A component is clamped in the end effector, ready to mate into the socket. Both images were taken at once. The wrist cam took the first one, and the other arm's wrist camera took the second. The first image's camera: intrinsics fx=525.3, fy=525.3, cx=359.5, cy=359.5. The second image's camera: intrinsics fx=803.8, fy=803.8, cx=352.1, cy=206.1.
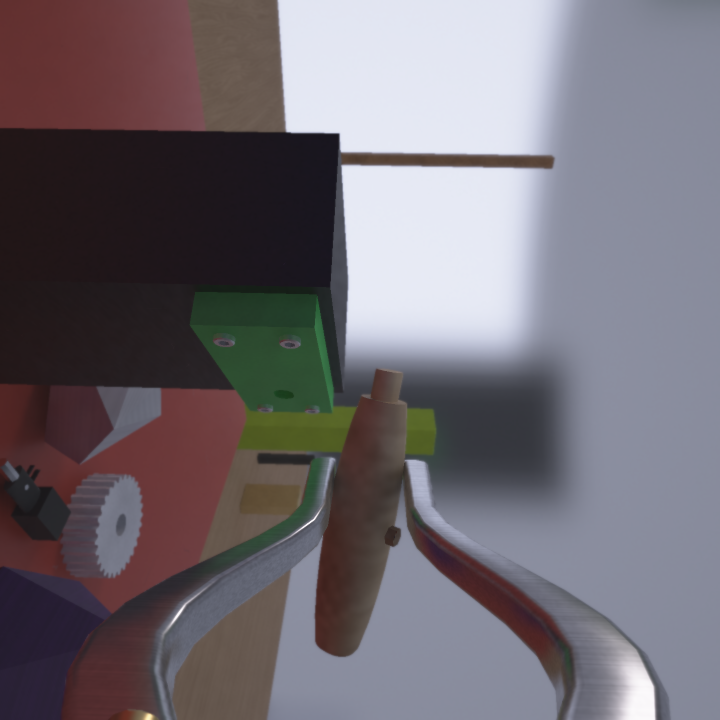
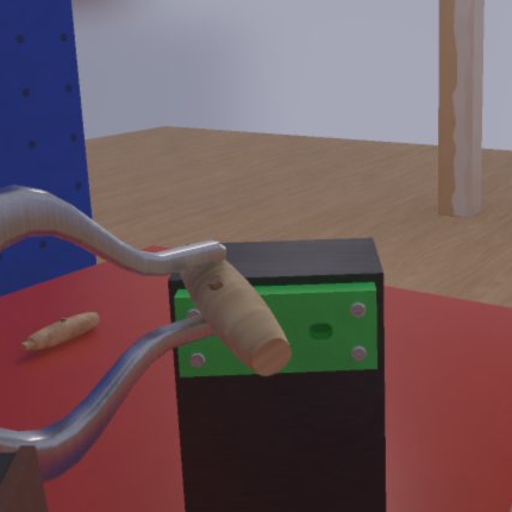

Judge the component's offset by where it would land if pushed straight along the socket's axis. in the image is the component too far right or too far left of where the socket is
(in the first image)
too far right
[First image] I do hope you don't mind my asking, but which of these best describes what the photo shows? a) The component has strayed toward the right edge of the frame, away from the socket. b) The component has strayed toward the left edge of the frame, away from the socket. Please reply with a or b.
a
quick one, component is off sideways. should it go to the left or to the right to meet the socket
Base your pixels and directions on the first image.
to the left
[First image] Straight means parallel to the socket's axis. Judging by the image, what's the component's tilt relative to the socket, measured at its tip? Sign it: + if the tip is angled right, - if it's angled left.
7°
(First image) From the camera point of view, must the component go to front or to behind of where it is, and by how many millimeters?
To behind, 38 mm
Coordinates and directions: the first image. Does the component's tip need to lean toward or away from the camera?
It needs to lean away from the camera.
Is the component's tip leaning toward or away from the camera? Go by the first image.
It's leaning toward the camera.
